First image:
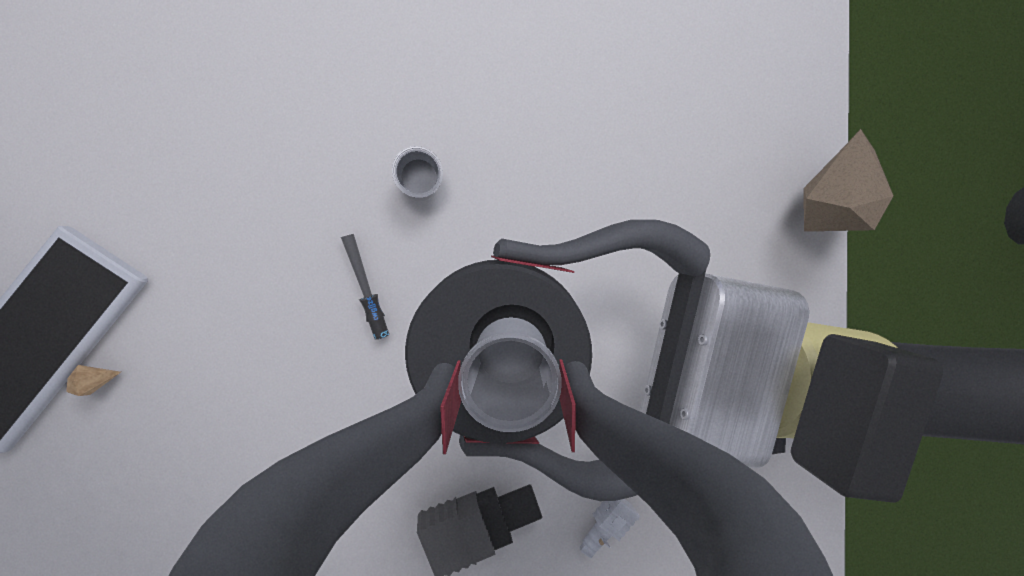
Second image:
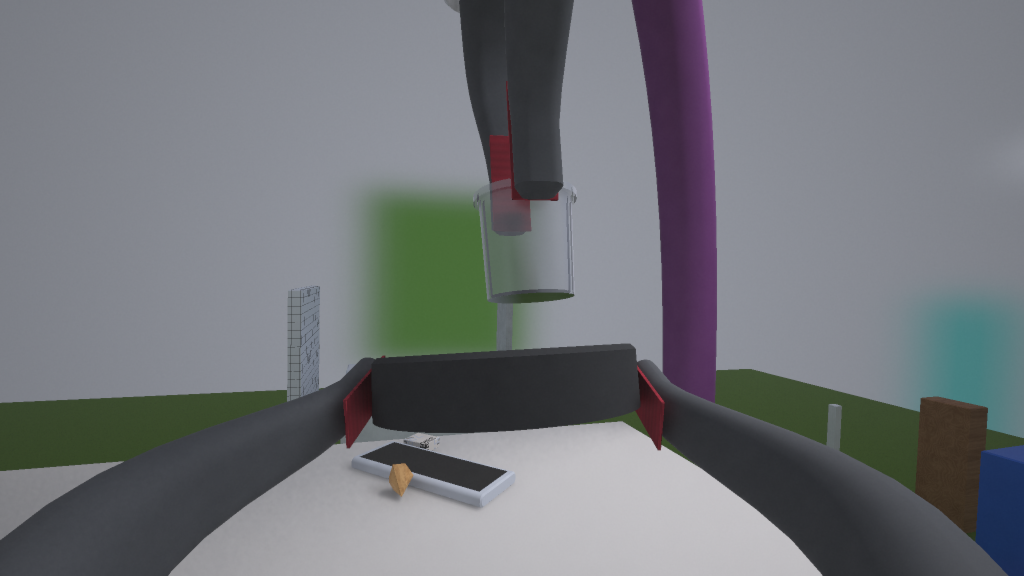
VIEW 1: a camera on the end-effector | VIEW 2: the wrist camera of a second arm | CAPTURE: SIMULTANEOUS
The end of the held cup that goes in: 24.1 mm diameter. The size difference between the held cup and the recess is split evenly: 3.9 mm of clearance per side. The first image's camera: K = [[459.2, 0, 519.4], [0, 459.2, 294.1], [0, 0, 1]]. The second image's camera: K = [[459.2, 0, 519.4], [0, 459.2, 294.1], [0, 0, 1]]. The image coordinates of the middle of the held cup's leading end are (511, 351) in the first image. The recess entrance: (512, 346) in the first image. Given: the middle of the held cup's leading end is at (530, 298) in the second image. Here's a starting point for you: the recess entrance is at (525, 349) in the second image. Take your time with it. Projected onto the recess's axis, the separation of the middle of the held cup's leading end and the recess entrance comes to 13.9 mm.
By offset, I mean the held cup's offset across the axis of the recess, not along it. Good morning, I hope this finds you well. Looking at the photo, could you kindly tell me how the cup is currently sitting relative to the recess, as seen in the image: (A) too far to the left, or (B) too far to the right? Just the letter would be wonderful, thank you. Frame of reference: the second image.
B
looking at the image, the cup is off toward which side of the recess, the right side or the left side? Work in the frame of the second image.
the right side
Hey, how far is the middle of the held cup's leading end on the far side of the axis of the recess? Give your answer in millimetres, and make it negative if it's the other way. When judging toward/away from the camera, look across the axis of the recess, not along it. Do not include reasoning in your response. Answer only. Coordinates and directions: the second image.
0.7
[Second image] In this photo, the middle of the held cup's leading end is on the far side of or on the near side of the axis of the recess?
Far side
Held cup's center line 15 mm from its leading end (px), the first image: (510, 366)
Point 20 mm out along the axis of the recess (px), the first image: (511, 364)
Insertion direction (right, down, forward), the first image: [-0.01, -0.19, 0.98]
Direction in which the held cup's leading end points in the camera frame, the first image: [-0.01, -0.19, 0.98]
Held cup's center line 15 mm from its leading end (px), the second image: (527, 245)
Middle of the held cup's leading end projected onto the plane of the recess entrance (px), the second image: (534, 348)
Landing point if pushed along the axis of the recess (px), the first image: (511, 339)
